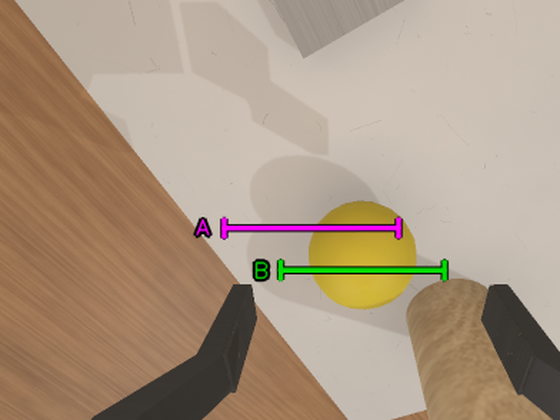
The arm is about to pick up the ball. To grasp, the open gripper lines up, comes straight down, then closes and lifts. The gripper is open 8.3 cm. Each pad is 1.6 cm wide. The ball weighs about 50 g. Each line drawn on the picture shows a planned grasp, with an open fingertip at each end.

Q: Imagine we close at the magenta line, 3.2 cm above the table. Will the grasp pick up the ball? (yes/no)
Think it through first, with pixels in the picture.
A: Open fingertips: (224, 228) and (398, 228)
Way in: a finger hits the ball at (402, 258).
Answer: no
